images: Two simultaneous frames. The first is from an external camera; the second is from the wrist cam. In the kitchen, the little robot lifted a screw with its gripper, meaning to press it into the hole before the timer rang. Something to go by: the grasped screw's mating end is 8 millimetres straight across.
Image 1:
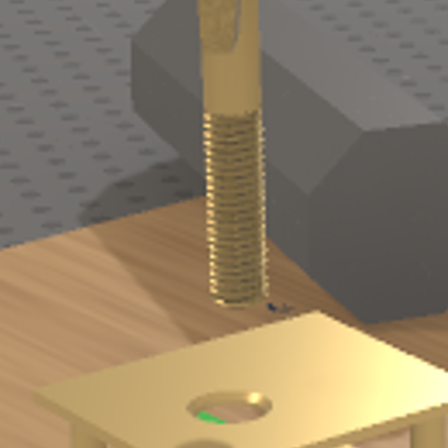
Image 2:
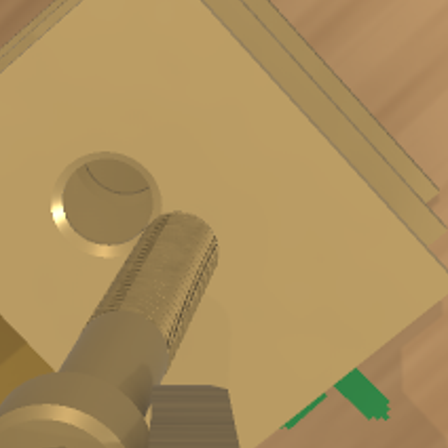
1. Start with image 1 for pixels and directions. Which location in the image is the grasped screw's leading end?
[238, 296]
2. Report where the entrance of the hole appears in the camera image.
[229, 406]
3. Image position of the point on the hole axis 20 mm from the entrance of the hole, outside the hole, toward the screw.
[227, 267]
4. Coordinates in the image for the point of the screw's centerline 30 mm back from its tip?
[232, 93]
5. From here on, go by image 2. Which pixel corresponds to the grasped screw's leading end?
[180, 248]
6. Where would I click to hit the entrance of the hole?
[106, 204]
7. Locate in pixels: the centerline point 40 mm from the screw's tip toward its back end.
[93, 408]
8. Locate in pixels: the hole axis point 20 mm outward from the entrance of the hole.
[83, 268]
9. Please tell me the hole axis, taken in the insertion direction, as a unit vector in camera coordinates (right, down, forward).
[0.05, -0.26, 0.96]
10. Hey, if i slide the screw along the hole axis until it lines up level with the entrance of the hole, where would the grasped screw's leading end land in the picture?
[188, 209]
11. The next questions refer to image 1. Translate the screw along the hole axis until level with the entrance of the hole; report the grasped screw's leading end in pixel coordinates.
[240, 383]
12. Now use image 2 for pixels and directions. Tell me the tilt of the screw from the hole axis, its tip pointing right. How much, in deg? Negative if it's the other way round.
5.4
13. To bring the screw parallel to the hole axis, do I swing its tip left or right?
left
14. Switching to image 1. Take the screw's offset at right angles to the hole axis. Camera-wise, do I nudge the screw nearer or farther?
nearer
